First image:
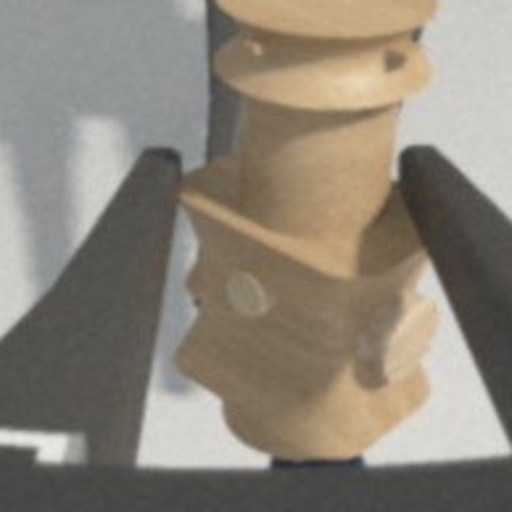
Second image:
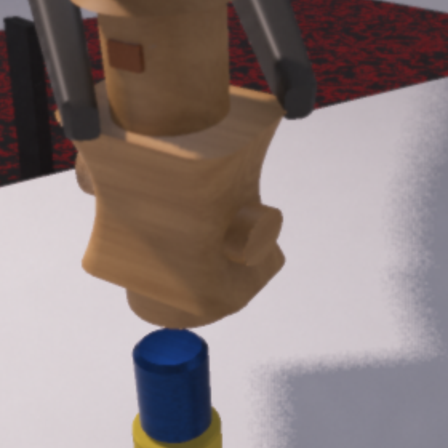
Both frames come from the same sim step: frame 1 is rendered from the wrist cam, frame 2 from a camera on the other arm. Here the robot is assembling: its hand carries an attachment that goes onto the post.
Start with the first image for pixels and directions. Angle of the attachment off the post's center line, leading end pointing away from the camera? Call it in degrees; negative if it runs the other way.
-4

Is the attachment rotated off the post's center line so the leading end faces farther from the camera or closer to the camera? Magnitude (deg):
Closer, 4°

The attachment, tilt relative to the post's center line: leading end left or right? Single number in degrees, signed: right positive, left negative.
-1
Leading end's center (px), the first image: [297, 411]
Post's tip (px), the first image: [318, 461]
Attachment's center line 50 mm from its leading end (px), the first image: [317, 142]
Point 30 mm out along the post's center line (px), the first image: [328, 335]
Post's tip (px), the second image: [170, 345]
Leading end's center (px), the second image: [185, 292]
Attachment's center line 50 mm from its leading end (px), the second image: [165, 56]
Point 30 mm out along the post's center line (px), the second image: [159, 220]
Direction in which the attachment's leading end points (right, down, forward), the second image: [0.05, 0.79, 0.62]
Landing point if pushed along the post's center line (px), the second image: [188, 343]
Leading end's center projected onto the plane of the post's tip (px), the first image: [293, 461]
